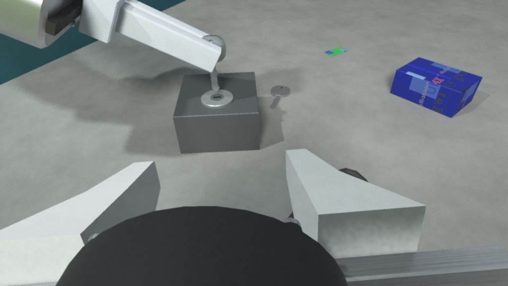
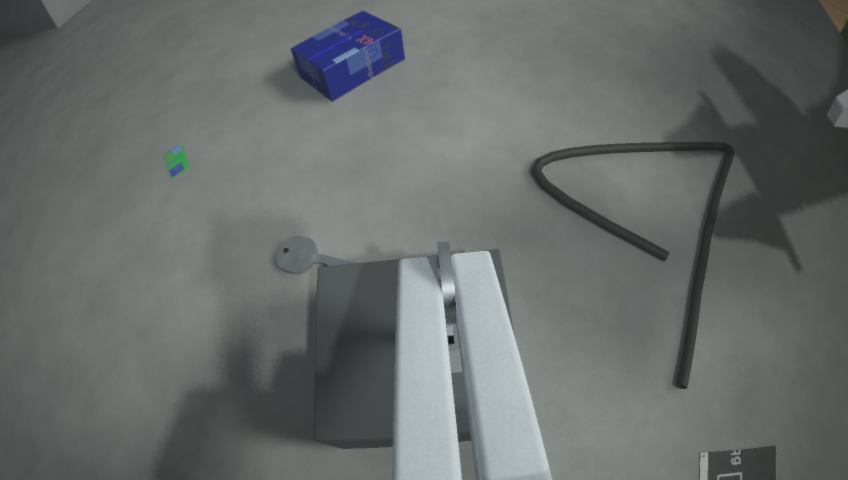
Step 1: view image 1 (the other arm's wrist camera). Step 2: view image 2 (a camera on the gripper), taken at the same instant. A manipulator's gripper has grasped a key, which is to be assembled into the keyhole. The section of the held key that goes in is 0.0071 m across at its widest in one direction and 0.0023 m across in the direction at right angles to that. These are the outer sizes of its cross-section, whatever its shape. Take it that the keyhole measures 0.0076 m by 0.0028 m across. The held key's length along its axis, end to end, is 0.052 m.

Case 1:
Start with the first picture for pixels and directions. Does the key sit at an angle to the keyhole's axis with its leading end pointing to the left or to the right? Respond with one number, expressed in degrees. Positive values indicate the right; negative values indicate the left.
0

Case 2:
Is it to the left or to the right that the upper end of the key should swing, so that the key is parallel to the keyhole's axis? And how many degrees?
0°
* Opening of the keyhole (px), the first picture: (217, 97)
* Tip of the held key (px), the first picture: (216, 90)
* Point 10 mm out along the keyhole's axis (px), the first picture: (215, 87)
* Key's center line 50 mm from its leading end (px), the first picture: (210, 37)
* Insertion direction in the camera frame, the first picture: [0.03, 0.78, 0.63]
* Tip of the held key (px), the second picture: (449, 329)
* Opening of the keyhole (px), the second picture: (450, 335)
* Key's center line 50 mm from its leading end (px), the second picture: (445, 267)
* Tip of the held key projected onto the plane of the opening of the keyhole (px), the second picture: (449, 335)
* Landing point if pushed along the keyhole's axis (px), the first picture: (217, 97)

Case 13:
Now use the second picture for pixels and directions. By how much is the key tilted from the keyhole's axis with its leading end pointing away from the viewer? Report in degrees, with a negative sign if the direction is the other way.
-1
